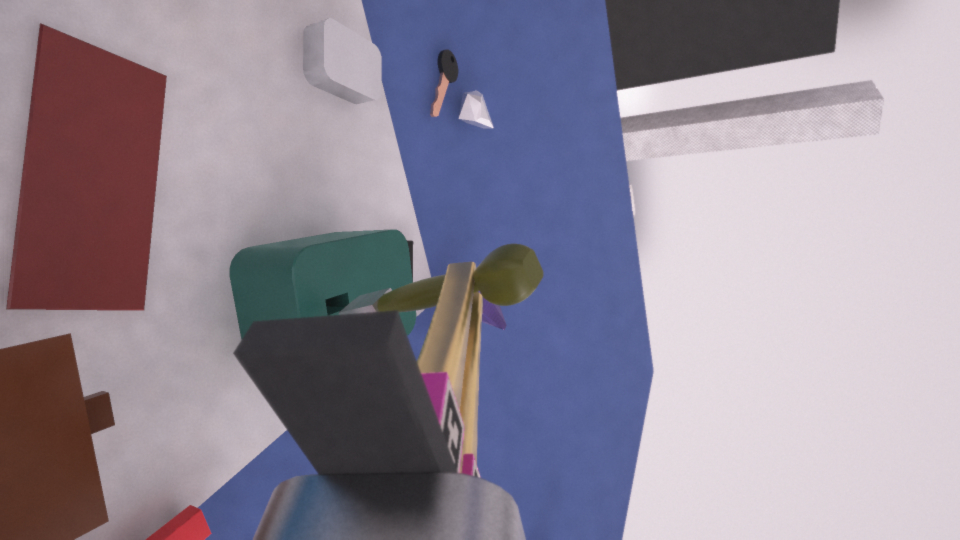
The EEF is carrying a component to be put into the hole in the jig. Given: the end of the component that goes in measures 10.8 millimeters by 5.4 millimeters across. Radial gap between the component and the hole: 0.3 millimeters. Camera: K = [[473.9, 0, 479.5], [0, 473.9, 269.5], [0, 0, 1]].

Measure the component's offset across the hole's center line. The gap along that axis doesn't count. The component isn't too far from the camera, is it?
No, it isn't.
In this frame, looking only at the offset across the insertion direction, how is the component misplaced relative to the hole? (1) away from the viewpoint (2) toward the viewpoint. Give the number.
2
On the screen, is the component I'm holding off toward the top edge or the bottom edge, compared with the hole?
bottom
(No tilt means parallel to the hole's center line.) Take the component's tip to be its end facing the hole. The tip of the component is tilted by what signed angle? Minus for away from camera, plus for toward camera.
-7°
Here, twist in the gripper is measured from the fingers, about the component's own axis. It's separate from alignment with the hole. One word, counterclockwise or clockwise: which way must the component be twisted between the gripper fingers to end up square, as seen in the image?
counterclockwise
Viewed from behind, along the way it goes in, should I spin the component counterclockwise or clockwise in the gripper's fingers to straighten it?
counterclockwise
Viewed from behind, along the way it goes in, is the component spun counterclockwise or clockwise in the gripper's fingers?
clockwise
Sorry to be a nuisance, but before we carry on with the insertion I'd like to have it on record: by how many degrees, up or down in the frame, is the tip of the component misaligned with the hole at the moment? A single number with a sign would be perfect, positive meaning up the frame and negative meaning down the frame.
-11°
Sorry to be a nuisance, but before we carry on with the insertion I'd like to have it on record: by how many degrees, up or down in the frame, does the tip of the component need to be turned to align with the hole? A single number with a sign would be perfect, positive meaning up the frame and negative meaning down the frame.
+11°
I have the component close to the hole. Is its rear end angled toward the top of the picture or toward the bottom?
Top
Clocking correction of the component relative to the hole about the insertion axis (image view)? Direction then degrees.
CW 18 deg
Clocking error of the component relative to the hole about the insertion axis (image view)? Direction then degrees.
CCW 18 deg
